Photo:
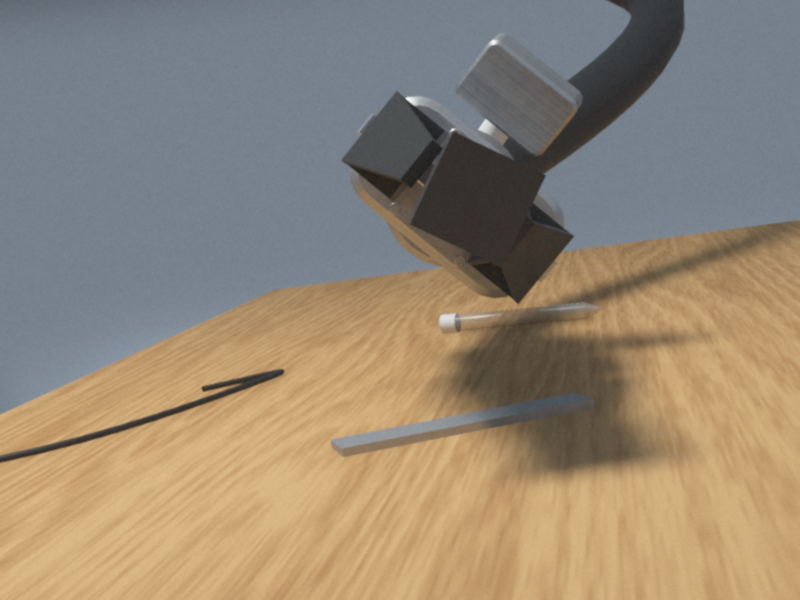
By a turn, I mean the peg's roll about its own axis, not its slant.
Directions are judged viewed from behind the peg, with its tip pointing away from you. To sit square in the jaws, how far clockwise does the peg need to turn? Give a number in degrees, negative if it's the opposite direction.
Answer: -14

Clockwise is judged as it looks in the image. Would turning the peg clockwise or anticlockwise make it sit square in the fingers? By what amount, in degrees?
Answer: clockwise, 14°

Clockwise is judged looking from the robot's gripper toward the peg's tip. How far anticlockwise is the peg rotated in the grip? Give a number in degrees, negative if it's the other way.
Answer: -14

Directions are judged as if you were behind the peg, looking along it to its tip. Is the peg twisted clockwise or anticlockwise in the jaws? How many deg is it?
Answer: clockwise, 14°
